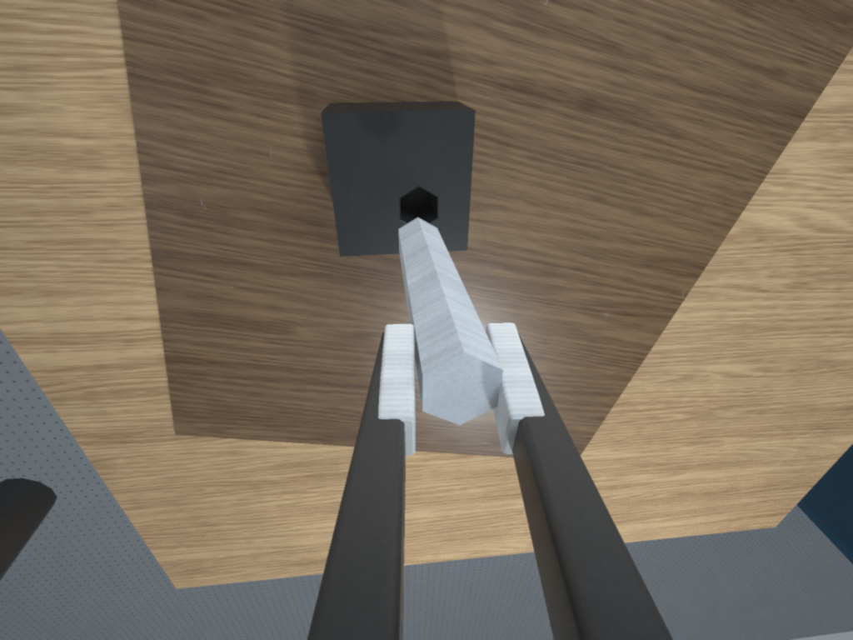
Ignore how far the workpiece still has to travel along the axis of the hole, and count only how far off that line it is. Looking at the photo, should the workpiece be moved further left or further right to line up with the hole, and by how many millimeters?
Further right, 4.2 mm
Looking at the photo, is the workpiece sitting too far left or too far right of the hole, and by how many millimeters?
Too far left, 4.2 mm
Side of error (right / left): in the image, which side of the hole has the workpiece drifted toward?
Left
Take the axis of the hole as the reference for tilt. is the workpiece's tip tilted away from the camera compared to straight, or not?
yes
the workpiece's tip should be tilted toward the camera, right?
yes
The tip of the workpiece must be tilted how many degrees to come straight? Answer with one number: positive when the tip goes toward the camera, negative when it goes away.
+4°
